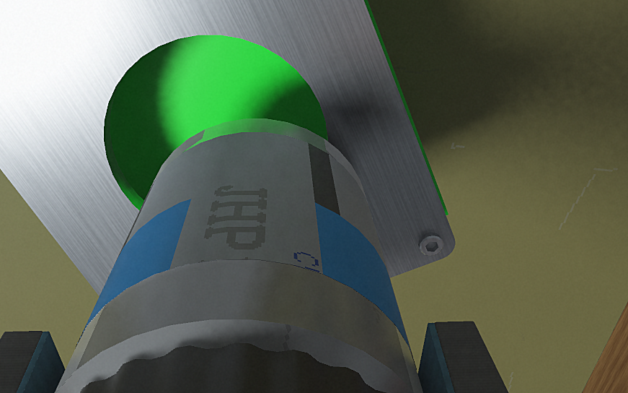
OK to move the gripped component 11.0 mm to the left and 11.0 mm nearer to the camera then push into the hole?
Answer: Yes. It's already straight, so go ahead.
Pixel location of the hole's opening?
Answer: (216, 148)
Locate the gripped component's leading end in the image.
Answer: (258, 217)
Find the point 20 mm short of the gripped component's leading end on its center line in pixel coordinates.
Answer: (254, 274)
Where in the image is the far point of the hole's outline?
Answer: (204, 241)
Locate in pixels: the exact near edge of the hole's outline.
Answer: (231, 36)
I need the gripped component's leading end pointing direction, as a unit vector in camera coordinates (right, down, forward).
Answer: [0.00, -0.45, 0.89]
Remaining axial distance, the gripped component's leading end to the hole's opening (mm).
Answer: 6.9 mm
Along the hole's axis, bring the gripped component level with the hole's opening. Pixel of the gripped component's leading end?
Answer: (259, 201)
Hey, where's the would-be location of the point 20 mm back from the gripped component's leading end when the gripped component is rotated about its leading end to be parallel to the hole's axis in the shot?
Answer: (254, 274)
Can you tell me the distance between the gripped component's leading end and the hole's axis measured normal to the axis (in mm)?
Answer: 15.6
